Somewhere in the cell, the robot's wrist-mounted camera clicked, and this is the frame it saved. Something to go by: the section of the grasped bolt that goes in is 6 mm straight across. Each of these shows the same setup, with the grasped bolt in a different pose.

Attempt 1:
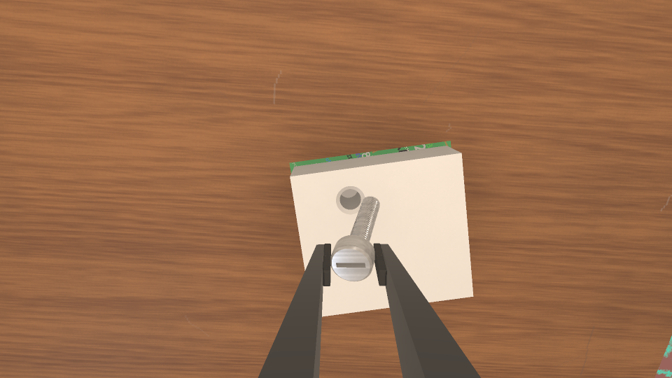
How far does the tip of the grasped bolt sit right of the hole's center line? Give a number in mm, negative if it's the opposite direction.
+6.2
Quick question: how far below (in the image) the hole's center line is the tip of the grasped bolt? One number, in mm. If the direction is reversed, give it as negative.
-0.9
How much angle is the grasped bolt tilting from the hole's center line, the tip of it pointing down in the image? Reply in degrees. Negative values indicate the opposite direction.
-15
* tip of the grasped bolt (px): (371, 203)
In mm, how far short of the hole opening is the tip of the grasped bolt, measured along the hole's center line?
Unclear when looking along the axis: about 0 to 15 mm. A look from the side would help.

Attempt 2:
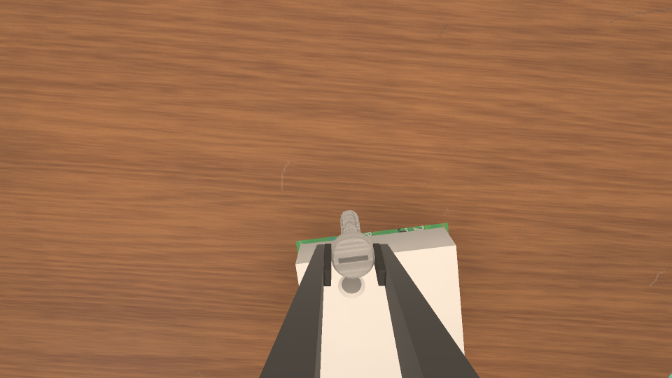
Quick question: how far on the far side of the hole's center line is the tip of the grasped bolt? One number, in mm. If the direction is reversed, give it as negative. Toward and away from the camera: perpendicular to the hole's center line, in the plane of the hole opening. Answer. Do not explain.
-29.3
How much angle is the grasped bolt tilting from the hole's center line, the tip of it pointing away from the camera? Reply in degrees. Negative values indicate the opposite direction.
-1
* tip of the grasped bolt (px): (349, 218)
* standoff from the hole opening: 11.6 mm

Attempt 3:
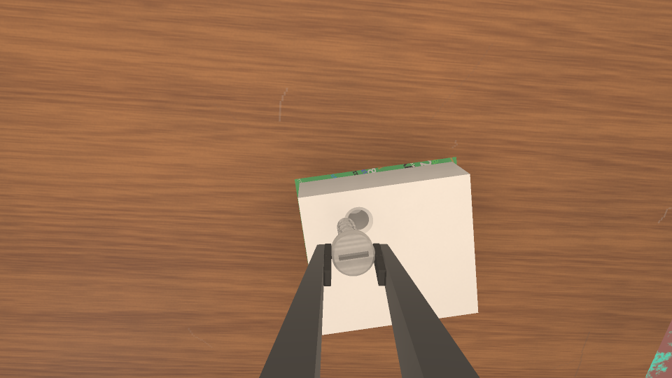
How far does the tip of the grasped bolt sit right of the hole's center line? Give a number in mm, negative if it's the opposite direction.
-4.6
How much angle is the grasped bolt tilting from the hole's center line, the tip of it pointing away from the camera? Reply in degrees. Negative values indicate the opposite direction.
+6
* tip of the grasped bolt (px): (345, 226)
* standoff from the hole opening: 4.9 mm

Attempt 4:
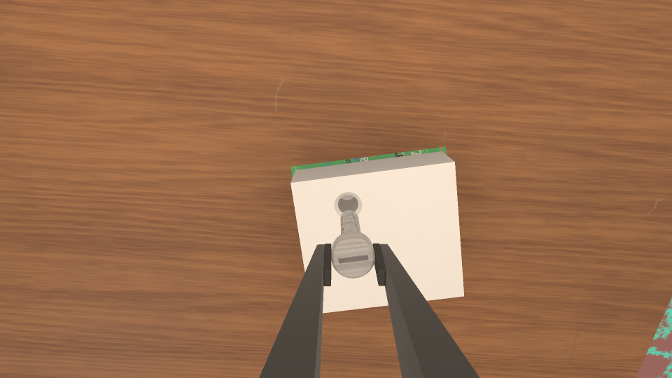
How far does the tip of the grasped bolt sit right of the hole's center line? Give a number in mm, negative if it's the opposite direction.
0.0
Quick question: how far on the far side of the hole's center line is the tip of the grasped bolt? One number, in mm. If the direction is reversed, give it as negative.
0.0
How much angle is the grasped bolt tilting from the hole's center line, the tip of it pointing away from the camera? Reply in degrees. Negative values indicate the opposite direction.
0
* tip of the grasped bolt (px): (349, 218)
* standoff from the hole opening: 14.7 mm

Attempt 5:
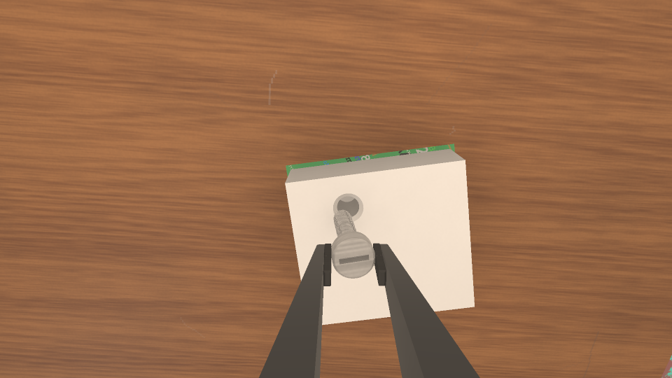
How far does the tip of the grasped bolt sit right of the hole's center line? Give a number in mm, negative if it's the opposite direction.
-2.1
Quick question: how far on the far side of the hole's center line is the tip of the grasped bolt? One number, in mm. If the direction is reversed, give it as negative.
+3.2
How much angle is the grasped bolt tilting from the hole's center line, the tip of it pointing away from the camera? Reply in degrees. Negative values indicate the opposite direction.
-1
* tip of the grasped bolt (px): (342, 218)
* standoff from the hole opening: 0.4 mm

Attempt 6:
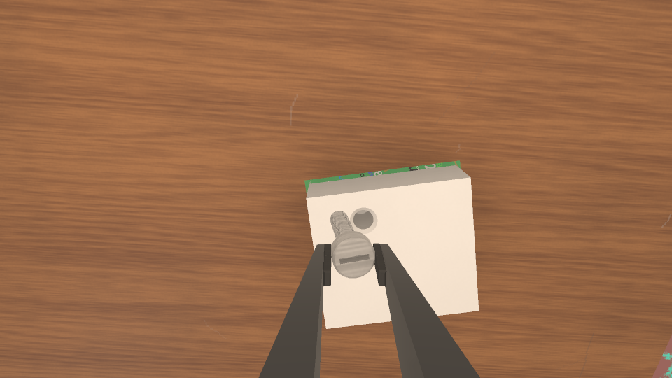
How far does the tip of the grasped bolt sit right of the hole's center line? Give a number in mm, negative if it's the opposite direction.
-8.3
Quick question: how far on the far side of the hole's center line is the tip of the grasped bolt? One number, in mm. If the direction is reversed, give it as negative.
-6.1
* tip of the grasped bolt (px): (338, 218)
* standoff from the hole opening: 13.2 mm

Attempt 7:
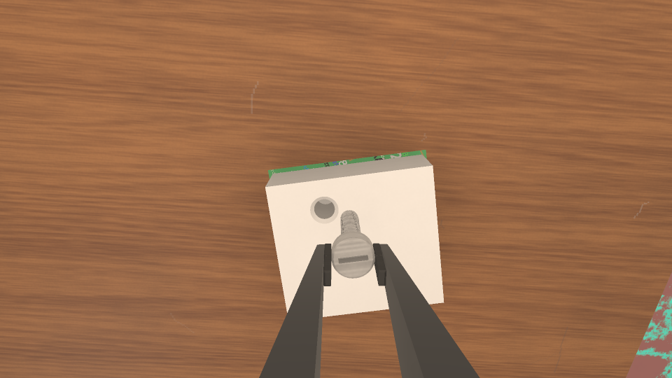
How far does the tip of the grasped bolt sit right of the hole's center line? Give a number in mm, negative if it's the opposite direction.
+8.4
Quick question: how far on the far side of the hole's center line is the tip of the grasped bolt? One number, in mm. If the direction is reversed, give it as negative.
-0.5
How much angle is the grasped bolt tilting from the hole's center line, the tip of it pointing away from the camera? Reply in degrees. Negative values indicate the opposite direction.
0
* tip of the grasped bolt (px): (349, 218)
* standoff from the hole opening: 10.8 mm

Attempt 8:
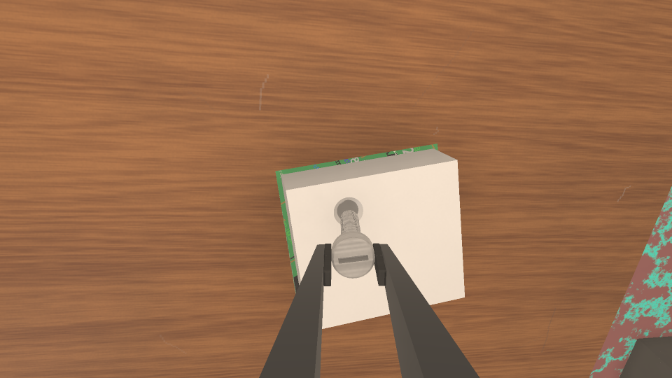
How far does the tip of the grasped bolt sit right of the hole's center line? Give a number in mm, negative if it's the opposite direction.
0.0
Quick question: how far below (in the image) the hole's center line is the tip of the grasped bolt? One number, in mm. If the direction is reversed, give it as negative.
+1.9
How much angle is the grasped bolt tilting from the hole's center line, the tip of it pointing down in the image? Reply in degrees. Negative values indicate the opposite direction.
+1
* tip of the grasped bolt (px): (349, 218)
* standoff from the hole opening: 1.3 mm
